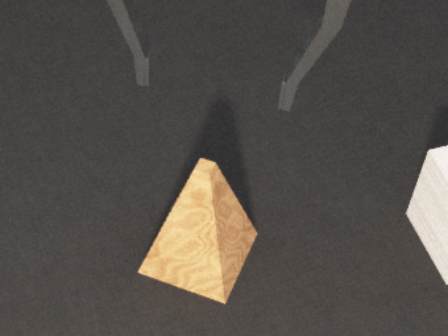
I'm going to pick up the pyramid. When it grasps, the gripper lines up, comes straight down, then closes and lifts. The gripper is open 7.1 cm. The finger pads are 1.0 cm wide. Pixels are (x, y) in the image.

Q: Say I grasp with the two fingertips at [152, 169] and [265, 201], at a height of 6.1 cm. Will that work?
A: Yes.
